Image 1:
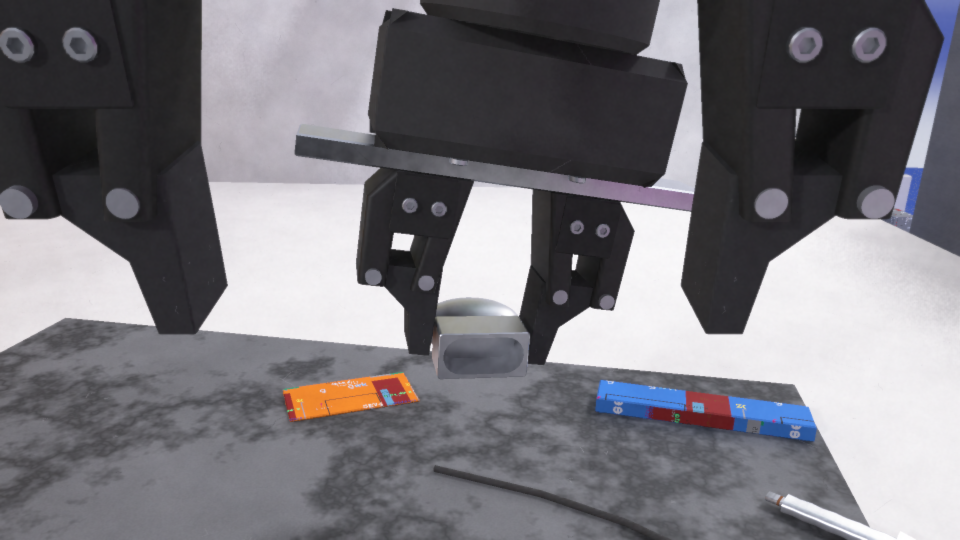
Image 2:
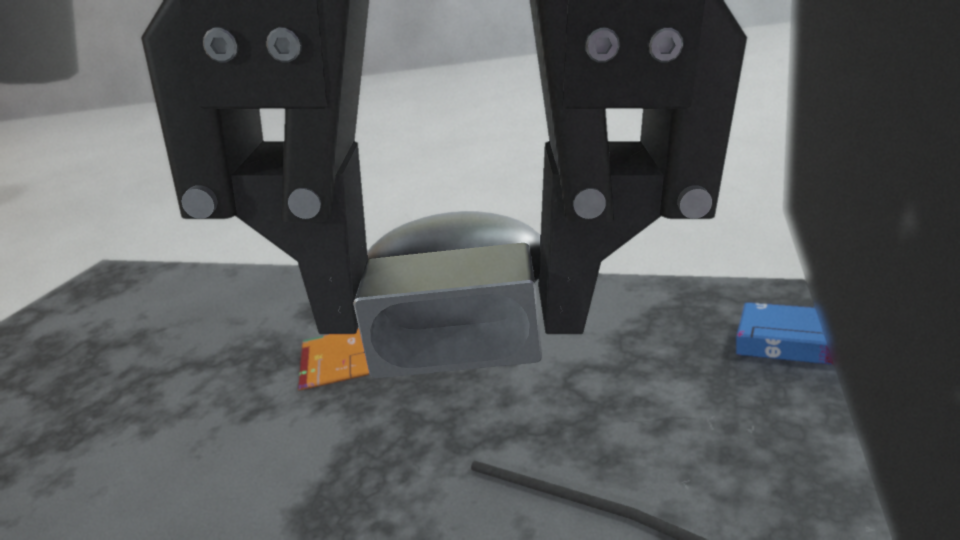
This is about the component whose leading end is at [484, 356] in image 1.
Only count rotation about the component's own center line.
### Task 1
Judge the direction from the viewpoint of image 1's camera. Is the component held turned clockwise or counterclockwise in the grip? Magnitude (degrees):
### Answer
Counterclockwise, 7°
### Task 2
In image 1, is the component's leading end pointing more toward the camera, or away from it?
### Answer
Toward
